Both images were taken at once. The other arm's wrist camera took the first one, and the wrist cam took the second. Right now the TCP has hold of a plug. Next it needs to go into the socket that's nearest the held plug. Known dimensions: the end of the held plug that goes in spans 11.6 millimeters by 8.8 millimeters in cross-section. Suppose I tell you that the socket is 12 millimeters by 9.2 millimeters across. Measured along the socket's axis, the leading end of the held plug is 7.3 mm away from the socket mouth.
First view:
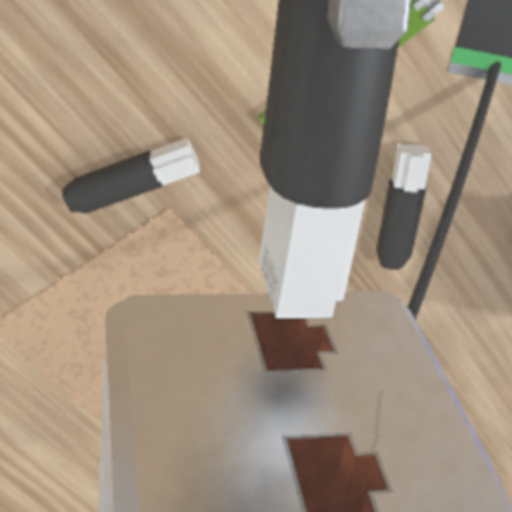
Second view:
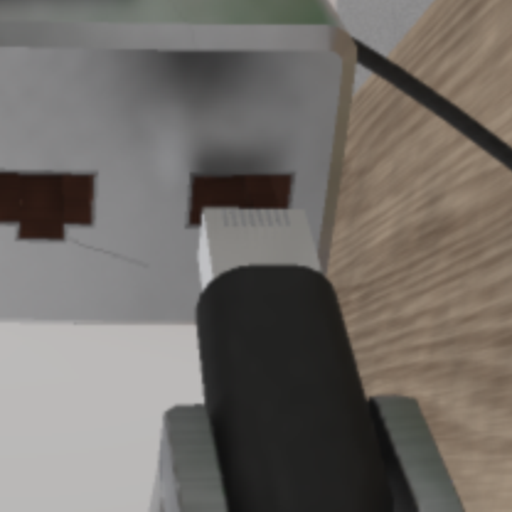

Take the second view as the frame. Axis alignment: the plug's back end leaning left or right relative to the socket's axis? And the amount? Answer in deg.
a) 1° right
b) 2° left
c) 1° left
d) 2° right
b
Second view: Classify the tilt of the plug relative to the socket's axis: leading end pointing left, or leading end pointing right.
Right
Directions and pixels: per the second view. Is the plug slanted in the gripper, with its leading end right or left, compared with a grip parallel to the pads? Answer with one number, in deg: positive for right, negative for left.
3
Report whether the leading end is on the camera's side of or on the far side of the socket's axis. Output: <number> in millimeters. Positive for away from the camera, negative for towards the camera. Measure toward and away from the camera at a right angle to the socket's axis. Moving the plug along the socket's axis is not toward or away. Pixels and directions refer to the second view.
0.1
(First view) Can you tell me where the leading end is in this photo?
(293, 289)
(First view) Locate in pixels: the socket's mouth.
(285, 340)
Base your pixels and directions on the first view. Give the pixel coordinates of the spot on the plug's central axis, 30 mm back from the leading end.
(333, 49)
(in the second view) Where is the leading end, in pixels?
(250, 232)
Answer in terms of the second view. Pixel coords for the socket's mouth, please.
(240, 200)
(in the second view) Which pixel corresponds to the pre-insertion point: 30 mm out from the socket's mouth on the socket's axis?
(282, 348)
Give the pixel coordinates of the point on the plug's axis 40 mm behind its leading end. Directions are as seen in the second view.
(297, 471)
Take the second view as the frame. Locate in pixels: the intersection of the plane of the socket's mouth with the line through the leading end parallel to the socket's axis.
(241, 200)
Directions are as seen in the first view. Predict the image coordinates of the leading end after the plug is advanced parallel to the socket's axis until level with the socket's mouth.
(285, 339)
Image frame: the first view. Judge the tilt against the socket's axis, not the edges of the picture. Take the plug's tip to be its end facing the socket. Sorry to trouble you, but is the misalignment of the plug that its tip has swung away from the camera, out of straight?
Yes
